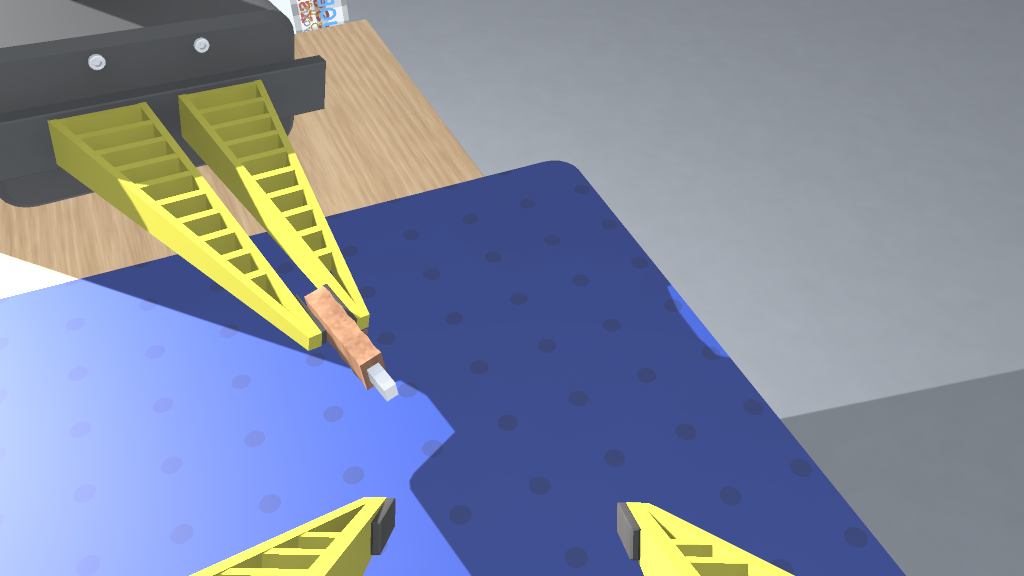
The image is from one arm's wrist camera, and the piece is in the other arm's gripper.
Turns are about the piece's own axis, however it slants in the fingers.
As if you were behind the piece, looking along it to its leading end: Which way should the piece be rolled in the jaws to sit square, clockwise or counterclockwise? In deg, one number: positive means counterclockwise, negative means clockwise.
15
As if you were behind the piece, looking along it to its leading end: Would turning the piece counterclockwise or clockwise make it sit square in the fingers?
Counterclockwise
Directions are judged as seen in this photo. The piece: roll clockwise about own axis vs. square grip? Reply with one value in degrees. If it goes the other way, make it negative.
-15
